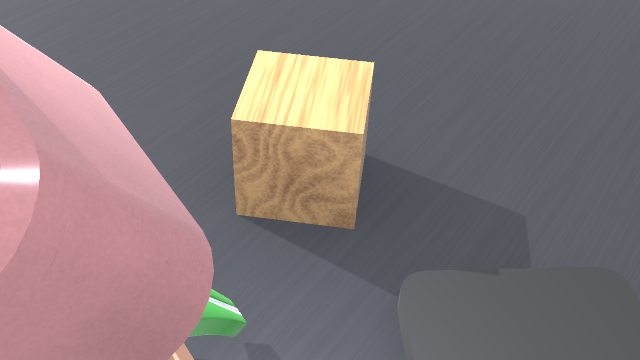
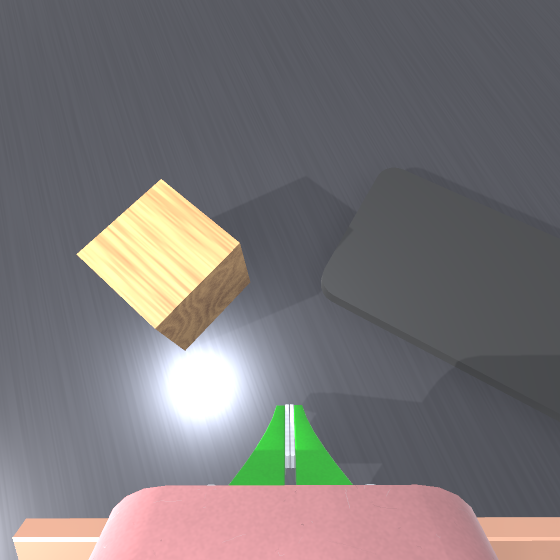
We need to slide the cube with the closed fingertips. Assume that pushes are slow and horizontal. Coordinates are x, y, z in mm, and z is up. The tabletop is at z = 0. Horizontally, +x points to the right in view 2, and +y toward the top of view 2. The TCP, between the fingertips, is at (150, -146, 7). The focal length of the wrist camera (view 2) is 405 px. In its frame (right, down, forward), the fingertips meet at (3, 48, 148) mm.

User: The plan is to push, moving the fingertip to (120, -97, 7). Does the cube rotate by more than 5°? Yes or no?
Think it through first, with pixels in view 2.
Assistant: The push goes from (289, 410) to (215, 284).
In view 2, it goes mostly up.
The center of mass is at (173, 269). Projected to the push's height, it's at (181, 280).
The push's line passes right of the center of mass.
Pushing up, right of the center of mass, turns it counterclockwise.
Answer: Yes

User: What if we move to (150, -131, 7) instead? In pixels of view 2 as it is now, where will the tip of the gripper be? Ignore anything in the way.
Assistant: (289, 368)
